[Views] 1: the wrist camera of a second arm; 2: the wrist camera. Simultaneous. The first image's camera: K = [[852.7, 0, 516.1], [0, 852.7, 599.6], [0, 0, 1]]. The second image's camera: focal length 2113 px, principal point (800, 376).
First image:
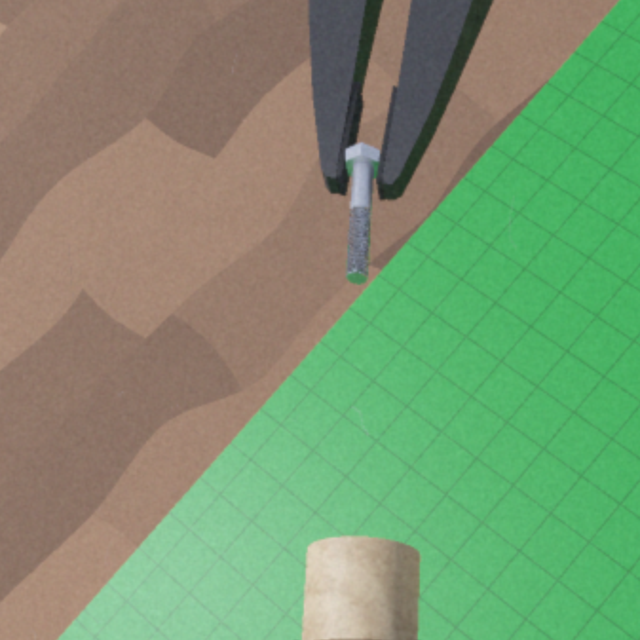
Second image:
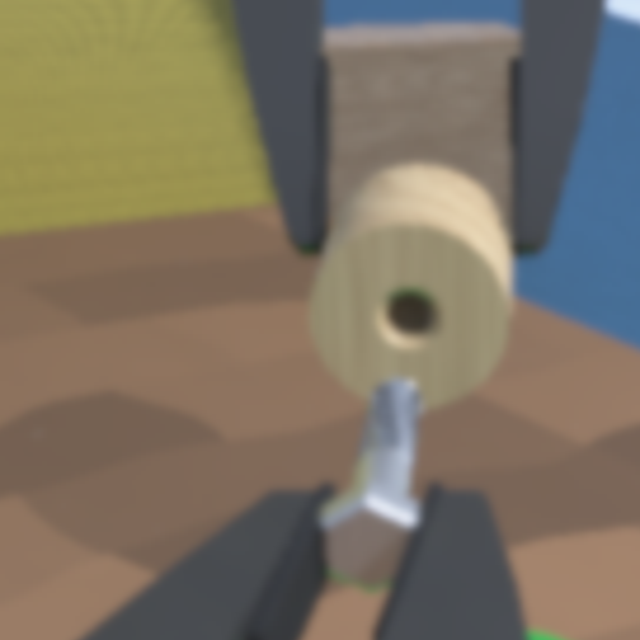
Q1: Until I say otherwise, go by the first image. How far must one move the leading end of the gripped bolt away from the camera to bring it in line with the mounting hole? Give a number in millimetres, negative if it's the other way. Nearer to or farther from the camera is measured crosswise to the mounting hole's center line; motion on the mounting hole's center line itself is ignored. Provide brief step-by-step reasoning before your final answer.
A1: The first image: tip at (356, 278), mounting hole at (364, 553)
The second image: tip at (396, 401), mounting hole at (410, 317)
Let g be the gap along the axis, d the offset away from the first image's camera, and s the offset to the right in the first image
s ≈ -3.6 mm
In the first image it looks 49.6 mm out along the axis: 0.96 g - 0.28 d = 49.6
In the second image it looks 6.6 mm out along the axis: 0.32 g + 0.88 d + 0.34 s = 6.6
Solving: g = 49.1 mm, d = -8.9 mm
Answer: 8.9

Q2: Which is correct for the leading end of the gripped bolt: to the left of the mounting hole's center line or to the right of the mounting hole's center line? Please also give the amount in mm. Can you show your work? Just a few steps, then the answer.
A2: Tip at (356, 278), mounting hole at (364, 553)
Gap along the axis ≈ 49.0 mm
Pushed straight in, it lands at (344, 536)
Its miss has a component of 21.0 px to the left
Scale that way ≈ 5.88 px/mm
Offset = 21.0 / 5.88 = 3.6 mm
Answer: Left, 3.6 mm

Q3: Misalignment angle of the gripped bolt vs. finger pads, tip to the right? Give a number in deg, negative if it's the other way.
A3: 6
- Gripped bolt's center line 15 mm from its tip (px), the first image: (361, 207)
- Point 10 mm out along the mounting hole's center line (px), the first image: (366, 500)
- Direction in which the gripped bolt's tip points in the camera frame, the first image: [-0.01, 0.97, -0.24]
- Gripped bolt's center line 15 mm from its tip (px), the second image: (381, 478)
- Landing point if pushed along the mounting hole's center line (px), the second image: (425, 225)
